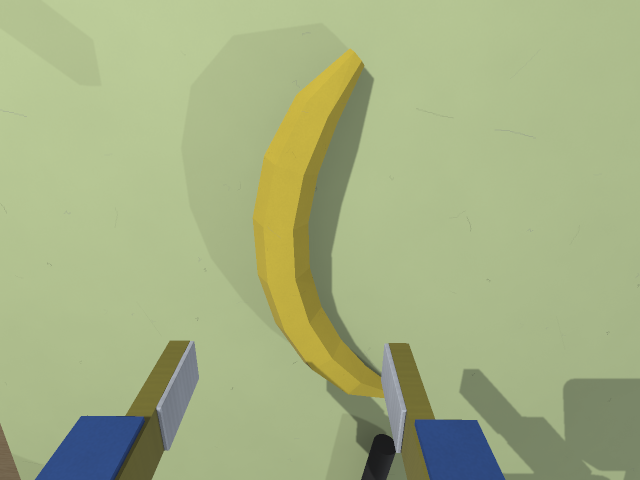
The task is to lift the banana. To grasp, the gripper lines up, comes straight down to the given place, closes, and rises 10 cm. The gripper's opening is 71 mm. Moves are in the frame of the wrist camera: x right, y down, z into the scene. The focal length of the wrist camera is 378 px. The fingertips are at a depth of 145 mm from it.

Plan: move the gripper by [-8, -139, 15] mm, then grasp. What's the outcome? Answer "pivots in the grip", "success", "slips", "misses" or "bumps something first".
misses

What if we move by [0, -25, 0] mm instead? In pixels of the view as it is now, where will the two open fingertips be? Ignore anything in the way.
[196, 295] and [382, 297]

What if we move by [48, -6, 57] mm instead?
[322, 314] and [455, 316]

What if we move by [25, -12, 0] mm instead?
[263, 327] and [448, 329]

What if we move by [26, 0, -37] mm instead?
[247, 401] and [497, 404]
